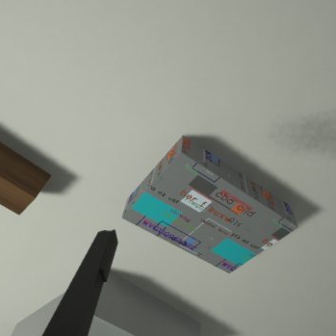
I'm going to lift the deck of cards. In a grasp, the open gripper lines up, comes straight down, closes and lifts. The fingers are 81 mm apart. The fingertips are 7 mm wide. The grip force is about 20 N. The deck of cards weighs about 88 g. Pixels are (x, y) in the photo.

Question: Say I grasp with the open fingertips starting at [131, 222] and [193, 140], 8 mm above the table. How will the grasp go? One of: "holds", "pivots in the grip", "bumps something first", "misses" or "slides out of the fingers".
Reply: holds
